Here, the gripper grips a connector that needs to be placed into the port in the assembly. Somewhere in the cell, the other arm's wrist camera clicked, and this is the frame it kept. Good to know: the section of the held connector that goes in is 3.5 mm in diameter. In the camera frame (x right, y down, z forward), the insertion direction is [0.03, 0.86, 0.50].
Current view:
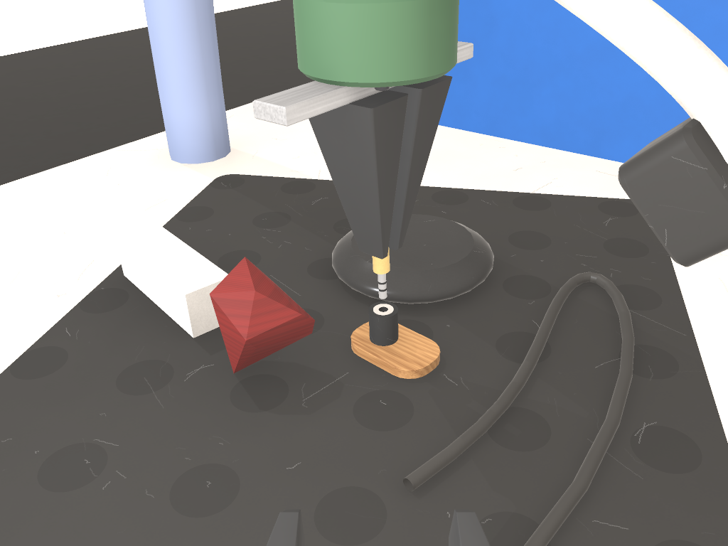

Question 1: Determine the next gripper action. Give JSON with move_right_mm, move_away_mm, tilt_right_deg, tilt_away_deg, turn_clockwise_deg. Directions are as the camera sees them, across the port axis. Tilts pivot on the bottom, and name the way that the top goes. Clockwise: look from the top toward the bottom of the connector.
{"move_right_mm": 0.1, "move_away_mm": 0.1, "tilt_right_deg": 2, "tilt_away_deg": 1, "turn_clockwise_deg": 0}
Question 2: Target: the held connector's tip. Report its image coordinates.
[383, 297]
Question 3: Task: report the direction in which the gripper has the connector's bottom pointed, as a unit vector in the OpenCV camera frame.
[0.06, 0.86, 0.51]
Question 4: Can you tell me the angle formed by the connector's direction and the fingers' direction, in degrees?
2
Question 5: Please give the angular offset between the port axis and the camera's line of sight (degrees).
57
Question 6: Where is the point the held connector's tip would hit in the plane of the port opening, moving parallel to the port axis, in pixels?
[383, 309]
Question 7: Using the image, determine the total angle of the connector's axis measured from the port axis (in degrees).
2
